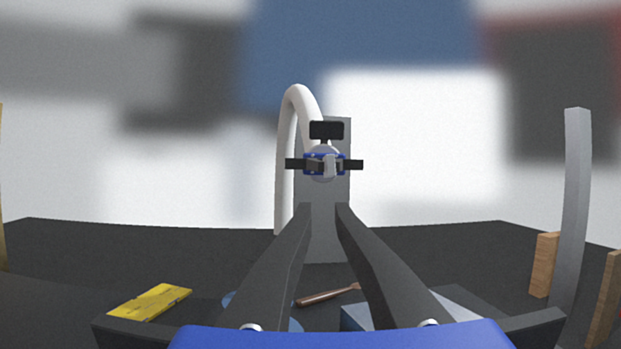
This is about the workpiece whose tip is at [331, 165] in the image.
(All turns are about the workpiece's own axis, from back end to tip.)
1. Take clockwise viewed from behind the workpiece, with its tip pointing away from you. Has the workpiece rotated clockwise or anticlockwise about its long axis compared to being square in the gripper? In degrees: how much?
clockwise, 5 deg
